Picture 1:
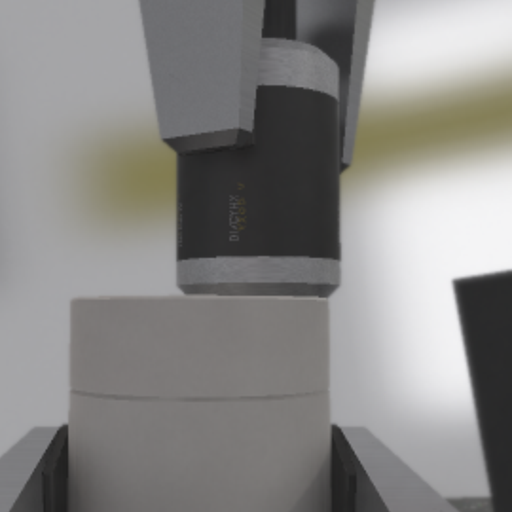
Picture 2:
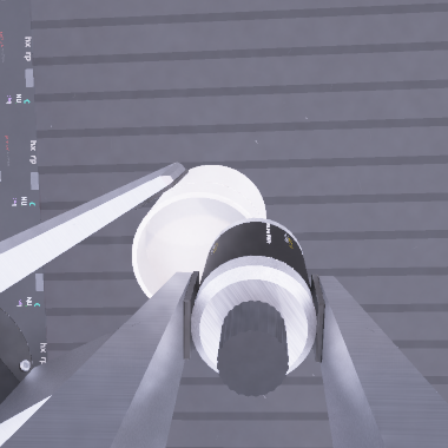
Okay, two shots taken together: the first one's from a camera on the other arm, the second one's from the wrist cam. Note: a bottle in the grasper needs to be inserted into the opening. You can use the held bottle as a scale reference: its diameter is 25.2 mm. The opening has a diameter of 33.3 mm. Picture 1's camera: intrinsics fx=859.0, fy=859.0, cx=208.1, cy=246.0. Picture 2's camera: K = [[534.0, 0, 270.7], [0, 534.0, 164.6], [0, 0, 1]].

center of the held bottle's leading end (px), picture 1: (258, 299)
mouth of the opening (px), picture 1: (200, 298)
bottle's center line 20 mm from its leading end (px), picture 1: (257, 170)
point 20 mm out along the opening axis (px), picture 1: (200, 157)
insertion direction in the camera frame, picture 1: [0.00, 1.00, -0.08]
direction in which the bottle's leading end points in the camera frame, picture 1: [0.00, 1.00, -0.08]
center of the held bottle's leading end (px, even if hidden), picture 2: (255, 261)
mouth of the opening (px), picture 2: (199, 258)
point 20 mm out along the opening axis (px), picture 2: (189, 289)
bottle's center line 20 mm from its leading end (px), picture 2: (254, 292)
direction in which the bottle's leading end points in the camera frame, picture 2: [-0.02, -0.18, 0.98]
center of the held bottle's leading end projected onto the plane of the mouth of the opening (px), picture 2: (255, 261)
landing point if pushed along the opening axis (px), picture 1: (258, 300)

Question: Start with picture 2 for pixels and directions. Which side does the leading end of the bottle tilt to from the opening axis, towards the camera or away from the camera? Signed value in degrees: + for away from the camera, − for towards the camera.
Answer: 0

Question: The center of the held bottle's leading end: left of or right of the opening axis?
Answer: right

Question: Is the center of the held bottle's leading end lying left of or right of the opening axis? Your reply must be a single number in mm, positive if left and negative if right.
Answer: -14.8

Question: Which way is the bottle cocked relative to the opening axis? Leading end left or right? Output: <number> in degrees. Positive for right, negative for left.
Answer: 0
